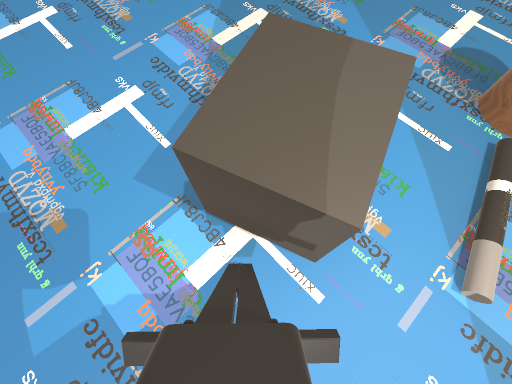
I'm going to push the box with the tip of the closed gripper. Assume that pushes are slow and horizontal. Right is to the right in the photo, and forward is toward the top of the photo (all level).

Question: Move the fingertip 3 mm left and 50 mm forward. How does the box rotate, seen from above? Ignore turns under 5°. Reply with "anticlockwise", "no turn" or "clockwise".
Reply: clockwise
